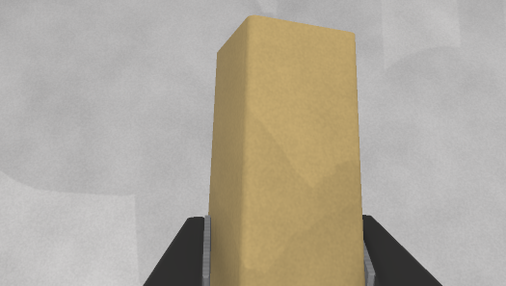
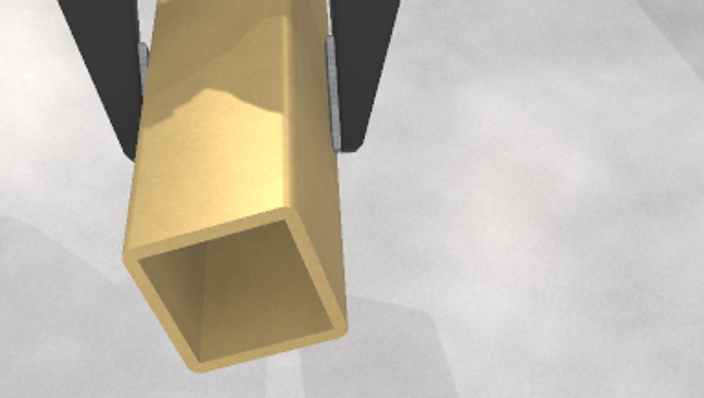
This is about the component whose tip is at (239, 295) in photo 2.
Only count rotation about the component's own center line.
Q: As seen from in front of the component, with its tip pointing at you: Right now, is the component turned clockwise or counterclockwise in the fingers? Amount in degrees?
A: counterclockwise, 17°
